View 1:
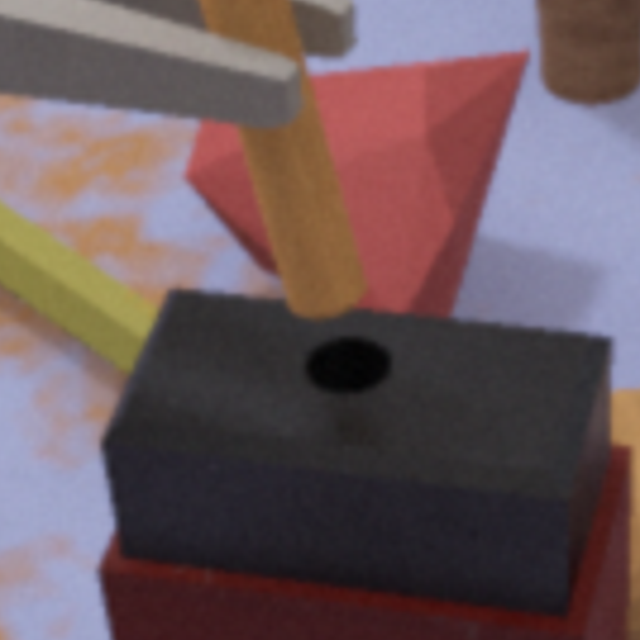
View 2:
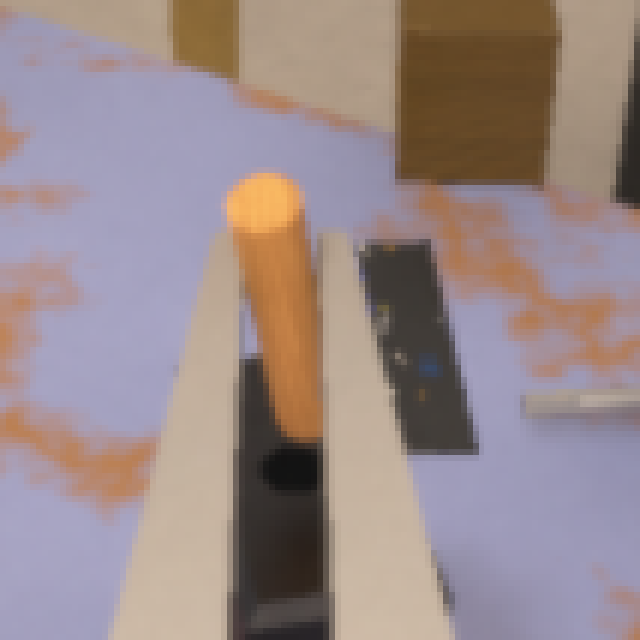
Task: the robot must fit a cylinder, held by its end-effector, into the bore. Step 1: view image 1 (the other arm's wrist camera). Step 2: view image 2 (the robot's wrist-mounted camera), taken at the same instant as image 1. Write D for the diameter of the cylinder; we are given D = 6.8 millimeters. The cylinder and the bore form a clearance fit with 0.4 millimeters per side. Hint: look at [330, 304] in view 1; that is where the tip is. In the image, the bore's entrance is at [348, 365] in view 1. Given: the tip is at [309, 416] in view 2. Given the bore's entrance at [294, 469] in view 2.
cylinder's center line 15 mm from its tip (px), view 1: [284, 142]
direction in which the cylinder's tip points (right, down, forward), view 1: [0.25, 0.79, 0.55]
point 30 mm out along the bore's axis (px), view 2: [296, 244]
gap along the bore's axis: 8.0 mm
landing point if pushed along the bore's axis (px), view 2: [308, 471]
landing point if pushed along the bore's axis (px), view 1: [336, 375]
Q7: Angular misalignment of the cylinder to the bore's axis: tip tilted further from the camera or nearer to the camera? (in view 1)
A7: nearer
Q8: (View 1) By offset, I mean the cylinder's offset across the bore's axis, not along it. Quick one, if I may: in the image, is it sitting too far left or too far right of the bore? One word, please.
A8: left
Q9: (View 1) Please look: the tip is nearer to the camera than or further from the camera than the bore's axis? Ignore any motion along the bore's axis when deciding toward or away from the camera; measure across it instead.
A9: nearer
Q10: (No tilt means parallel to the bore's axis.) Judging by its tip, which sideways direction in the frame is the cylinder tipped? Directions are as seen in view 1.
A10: Right
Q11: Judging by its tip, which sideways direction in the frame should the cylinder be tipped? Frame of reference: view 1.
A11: Left
